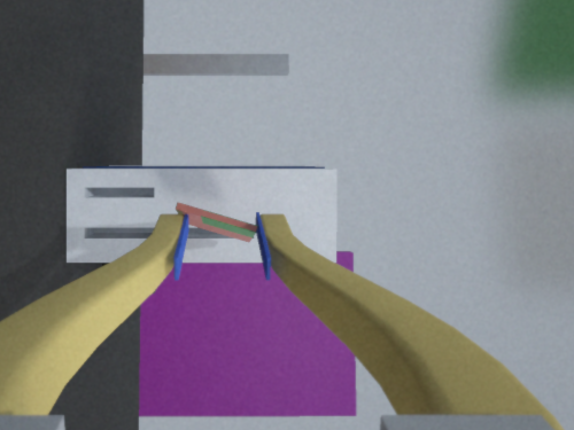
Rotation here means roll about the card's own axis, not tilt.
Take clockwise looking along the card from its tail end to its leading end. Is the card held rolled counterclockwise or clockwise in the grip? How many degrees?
Clockwise, 16 deg
